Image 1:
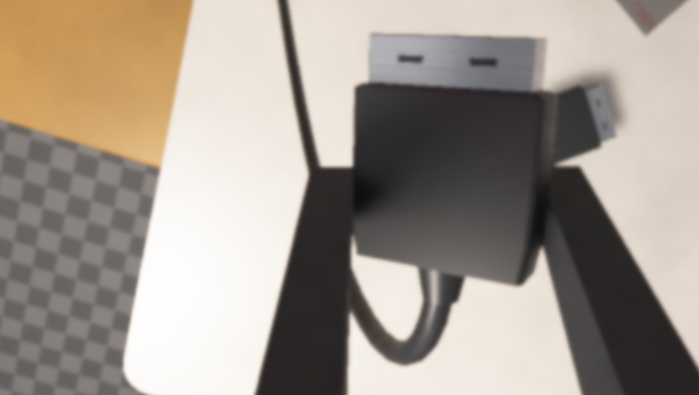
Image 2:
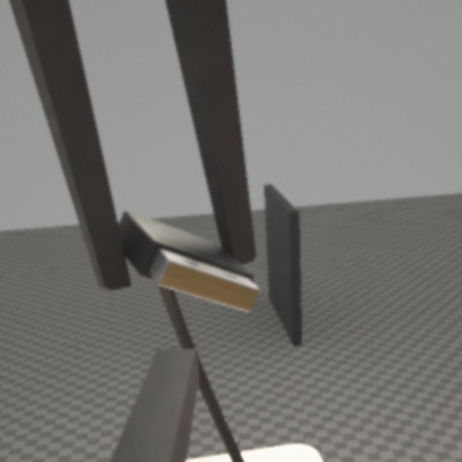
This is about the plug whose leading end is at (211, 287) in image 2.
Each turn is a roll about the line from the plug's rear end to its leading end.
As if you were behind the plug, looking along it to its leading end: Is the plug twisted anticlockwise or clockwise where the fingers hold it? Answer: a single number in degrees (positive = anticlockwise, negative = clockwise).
+28
